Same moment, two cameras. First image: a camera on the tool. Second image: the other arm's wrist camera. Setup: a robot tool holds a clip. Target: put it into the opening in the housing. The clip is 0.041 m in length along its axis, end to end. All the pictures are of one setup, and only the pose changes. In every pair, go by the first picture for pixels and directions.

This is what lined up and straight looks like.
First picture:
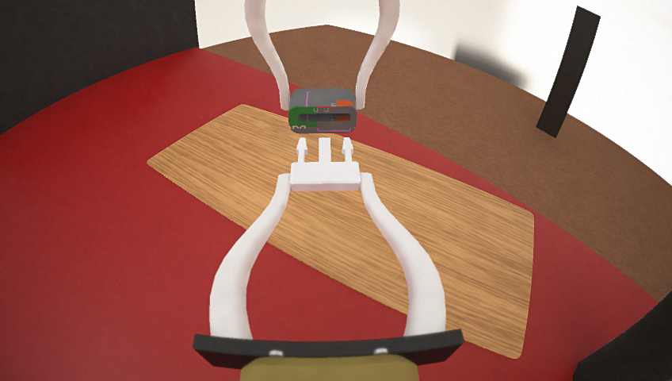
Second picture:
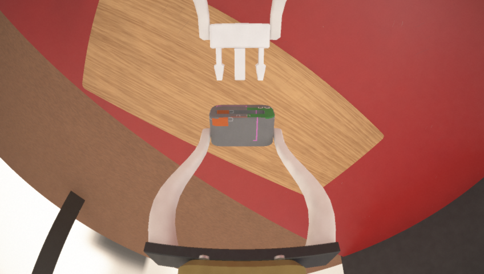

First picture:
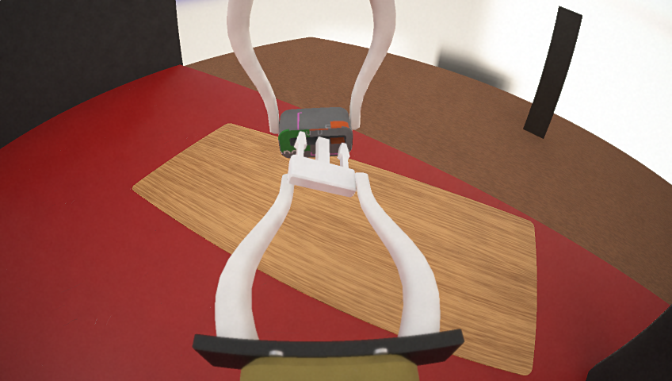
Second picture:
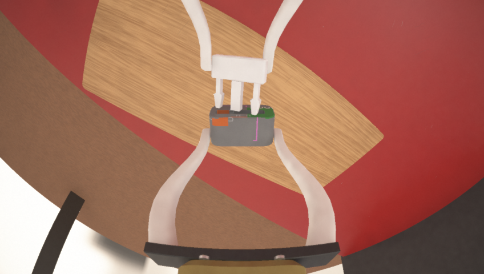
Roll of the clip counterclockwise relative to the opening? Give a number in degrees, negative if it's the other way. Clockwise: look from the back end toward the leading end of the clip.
-21
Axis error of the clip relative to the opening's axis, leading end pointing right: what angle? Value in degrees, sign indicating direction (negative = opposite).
3
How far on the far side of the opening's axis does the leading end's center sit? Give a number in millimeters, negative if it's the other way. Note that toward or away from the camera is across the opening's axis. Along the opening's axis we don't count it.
-1.6
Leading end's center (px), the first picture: [322, 140]
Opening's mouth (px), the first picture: [318, 140]
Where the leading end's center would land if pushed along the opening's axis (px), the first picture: [322, 138]
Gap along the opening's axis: 2.5 mm

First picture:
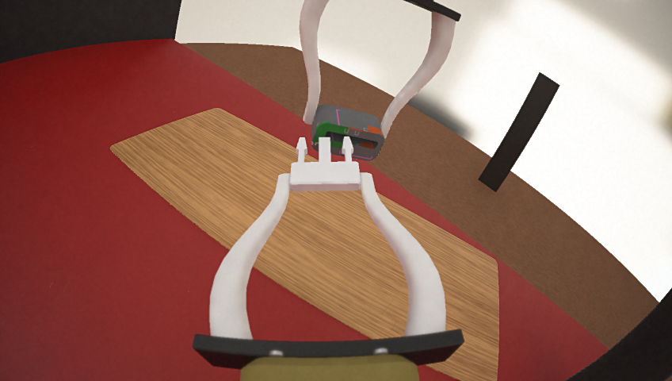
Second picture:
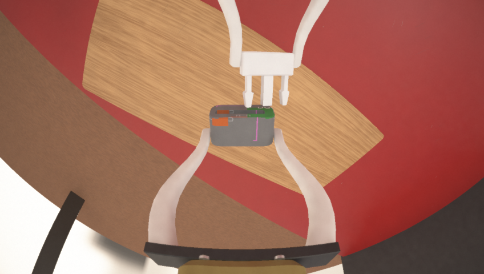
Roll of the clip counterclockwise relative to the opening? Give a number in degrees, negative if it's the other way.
16
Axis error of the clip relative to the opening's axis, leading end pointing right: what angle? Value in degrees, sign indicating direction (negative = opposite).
3
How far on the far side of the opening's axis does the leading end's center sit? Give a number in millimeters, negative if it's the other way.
-7.9
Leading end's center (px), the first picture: [324, 139]
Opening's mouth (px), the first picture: [351, 140]
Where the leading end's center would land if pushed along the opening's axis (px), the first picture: [324, 135]
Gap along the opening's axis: 5.7 mm

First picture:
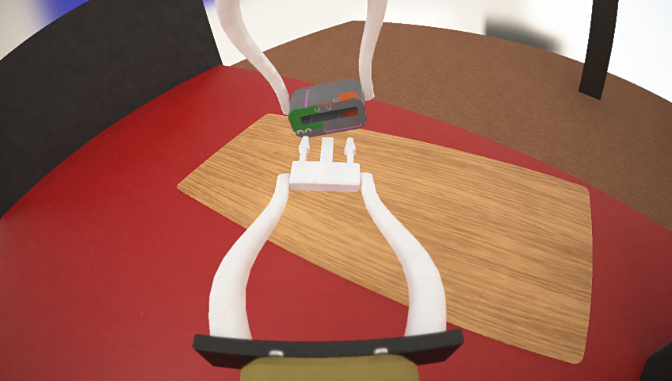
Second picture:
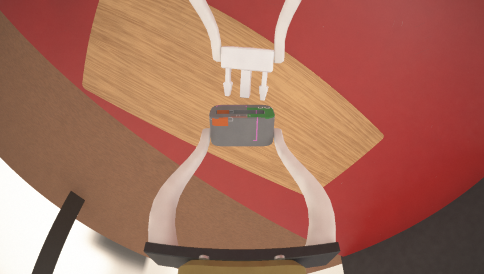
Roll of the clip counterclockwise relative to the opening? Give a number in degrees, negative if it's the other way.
-13
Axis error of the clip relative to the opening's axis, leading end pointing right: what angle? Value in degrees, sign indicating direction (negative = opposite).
3
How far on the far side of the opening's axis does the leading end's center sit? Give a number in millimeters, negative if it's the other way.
15.0
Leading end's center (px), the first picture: [327, 140]
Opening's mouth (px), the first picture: [328, 115]
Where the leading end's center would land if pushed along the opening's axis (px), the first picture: [327, 133]
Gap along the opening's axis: 7.3 mm
